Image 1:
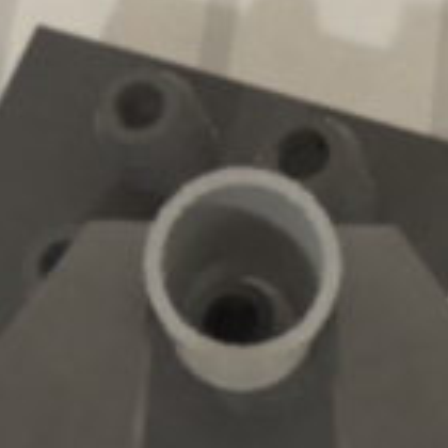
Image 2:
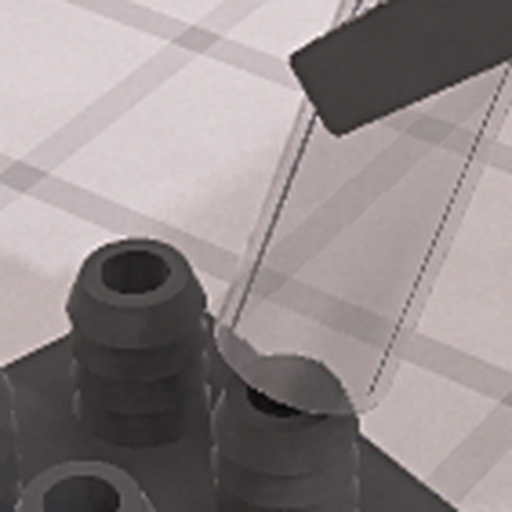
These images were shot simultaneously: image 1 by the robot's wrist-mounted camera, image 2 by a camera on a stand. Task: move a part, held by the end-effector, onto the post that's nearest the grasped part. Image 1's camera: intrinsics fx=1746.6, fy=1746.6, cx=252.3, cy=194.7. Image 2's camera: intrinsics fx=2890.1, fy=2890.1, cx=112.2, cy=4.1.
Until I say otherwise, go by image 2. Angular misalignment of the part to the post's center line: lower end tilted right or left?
Left

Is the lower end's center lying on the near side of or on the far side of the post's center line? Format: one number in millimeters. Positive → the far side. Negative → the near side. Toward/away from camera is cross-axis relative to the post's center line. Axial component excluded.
1.4

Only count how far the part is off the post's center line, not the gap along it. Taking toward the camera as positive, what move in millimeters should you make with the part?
1.4 mm

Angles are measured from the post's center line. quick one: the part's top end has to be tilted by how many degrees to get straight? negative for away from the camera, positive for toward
+4°

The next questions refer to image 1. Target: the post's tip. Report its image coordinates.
(230, 320)

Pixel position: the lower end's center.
(241, 317)

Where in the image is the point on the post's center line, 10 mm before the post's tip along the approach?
(208, 290)

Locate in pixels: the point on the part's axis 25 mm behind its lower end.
(242, 296)

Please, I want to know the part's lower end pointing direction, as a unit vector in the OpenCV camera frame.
[-0.01, 0.15, 0.99]

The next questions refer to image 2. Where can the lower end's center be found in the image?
(301, 357)

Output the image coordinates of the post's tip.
(283, 392)

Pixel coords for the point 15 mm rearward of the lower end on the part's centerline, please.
(357, 219)

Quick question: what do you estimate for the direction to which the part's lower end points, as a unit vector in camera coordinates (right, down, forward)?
[-0.28, 0.83, 0.48]

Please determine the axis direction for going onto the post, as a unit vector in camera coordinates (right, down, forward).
[0.05, 0.84, 0.55]

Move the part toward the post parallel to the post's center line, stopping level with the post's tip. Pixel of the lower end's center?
(302, 381)

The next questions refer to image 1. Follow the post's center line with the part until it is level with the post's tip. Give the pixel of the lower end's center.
(247, 326)
